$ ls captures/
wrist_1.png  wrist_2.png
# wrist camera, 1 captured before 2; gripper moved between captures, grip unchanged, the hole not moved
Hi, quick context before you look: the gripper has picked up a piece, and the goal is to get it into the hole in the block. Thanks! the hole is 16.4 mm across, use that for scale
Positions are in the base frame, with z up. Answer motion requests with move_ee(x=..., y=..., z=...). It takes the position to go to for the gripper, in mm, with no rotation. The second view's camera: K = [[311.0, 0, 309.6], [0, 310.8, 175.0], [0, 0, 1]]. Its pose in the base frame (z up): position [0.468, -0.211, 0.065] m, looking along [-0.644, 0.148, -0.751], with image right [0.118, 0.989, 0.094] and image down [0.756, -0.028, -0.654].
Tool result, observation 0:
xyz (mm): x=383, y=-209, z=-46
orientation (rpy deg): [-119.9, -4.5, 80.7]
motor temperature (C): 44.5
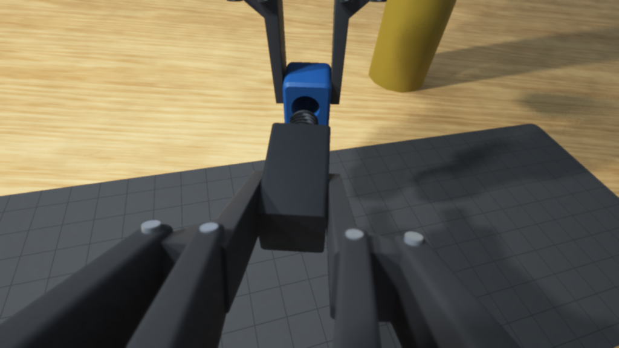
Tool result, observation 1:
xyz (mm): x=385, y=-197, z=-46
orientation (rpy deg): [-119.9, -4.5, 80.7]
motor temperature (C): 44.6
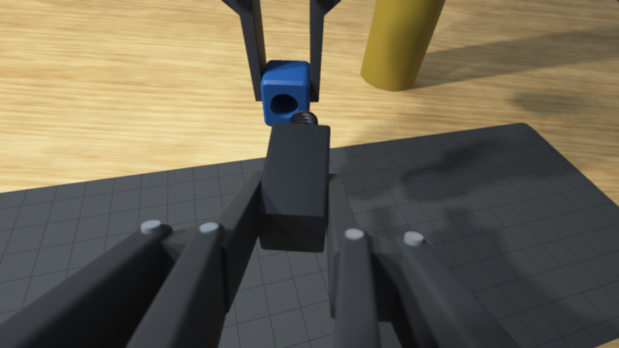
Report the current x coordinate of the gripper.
385
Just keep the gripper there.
move_ee(x=385, y=-197, z=-46)
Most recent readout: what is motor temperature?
44.6 C
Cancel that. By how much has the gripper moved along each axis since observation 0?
x=2, y=12, z=0
